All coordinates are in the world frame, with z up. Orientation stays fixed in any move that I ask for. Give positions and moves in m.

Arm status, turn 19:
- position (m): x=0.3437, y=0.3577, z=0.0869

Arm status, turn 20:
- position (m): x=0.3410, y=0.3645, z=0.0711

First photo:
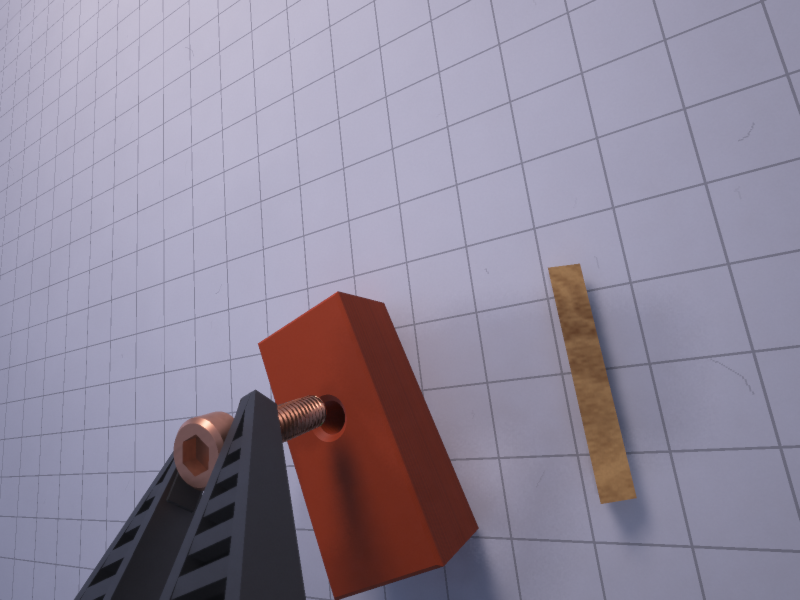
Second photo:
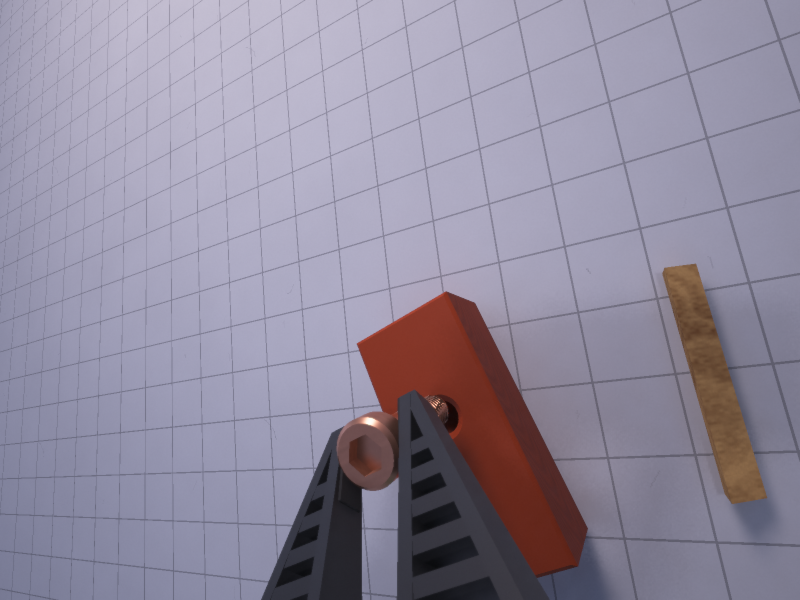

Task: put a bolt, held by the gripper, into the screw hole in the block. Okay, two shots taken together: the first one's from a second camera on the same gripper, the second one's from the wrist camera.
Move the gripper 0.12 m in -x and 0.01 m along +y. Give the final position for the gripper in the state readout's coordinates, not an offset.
x=0.2210, y=0.3745, z=0.0711
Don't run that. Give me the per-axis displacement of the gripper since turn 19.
x=-0.0027, y=0.0068, z=-0.0158
